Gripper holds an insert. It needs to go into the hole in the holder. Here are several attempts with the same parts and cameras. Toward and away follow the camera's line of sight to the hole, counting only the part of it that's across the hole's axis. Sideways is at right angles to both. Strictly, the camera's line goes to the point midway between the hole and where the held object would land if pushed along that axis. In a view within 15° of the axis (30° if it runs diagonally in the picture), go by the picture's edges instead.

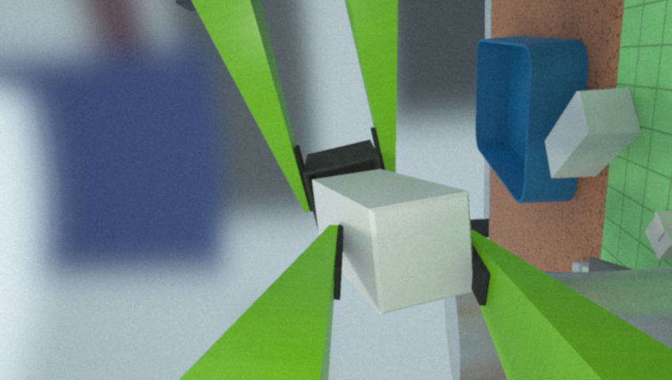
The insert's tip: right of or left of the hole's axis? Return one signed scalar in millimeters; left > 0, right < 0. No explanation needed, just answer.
0
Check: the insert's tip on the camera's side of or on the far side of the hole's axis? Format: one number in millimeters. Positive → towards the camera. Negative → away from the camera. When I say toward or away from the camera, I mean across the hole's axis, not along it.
0
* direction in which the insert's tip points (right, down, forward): [-0.29, -0.14, 0.95]

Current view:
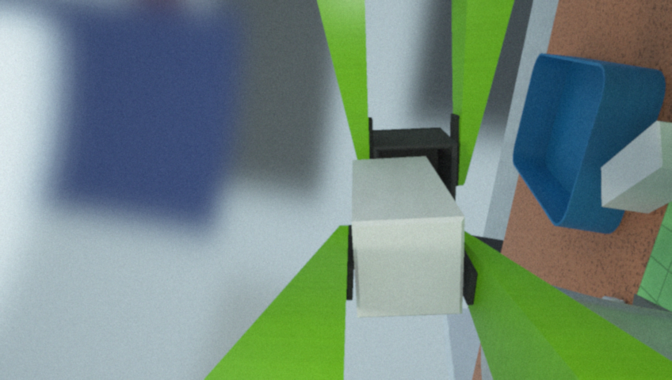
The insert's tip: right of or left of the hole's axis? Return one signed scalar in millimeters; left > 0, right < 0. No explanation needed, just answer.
+13
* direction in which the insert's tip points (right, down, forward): [0.03, -0.31, 0.95]

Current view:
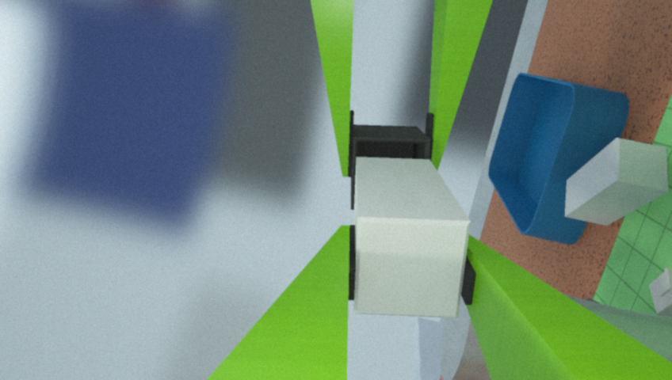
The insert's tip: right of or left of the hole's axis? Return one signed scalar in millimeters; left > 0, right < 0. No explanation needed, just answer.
+2
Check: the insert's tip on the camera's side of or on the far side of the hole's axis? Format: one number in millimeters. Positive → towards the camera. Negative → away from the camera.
-3
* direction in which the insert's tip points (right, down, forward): [0.03, -0.31, 0.95]

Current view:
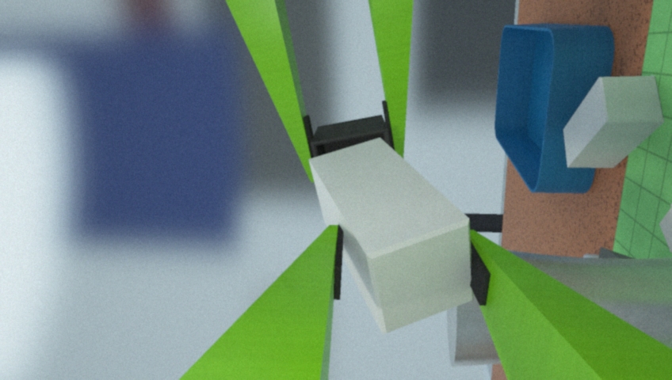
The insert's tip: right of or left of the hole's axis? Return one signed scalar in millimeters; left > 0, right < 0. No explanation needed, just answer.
+2
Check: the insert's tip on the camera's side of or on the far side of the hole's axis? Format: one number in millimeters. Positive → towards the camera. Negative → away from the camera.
+1
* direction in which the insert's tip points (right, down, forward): [-0.29, -0.43, 0.86]

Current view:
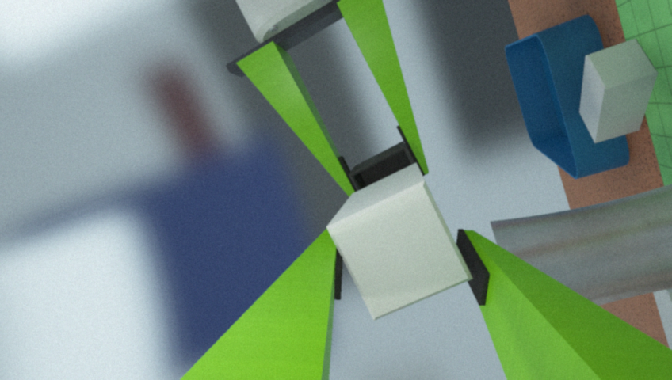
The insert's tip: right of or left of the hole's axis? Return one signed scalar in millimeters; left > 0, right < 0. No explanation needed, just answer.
-3
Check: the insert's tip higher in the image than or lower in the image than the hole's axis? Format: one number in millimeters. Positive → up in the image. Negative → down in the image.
-2
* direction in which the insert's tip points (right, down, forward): [0.13, -0.13, 0.98]

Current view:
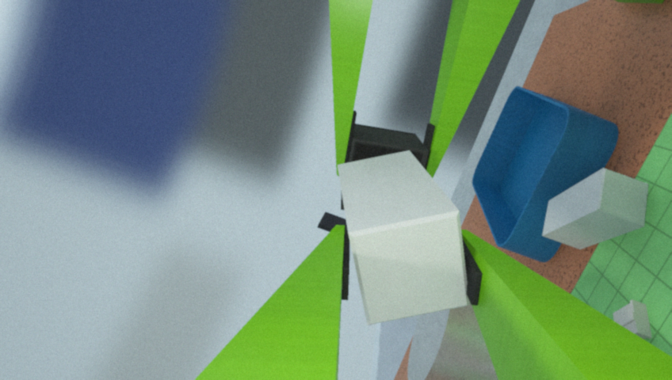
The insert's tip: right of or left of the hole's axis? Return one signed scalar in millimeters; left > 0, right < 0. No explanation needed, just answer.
+3
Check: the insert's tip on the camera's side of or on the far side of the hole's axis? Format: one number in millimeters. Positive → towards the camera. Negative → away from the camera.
+1
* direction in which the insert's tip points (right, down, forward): [-0.05, -0.32, 0.95]

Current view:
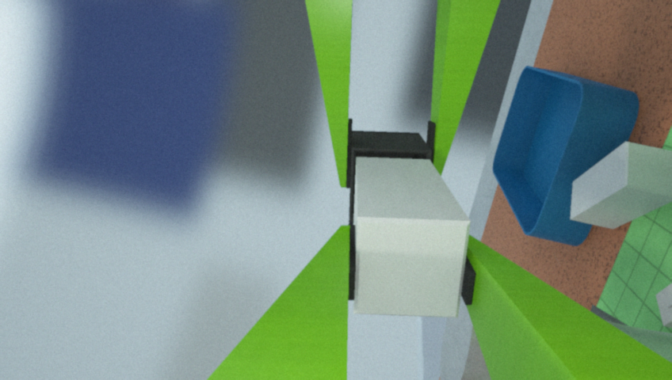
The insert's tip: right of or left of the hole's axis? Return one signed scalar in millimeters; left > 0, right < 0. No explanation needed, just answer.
0
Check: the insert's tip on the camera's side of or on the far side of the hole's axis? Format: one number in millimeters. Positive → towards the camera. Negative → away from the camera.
0
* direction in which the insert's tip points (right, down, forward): [0.03, -0.31, 0.95]

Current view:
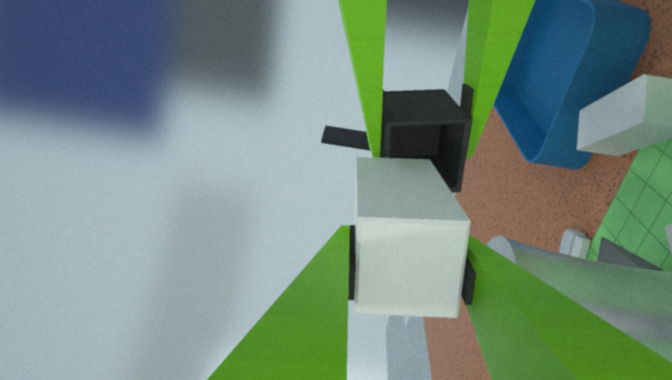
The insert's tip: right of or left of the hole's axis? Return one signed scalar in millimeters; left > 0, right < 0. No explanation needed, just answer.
+21
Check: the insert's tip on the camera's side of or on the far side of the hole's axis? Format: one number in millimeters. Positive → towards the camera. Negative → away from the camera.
-6
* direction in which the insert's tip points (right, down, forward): [0.03, -0.31, 0.95]
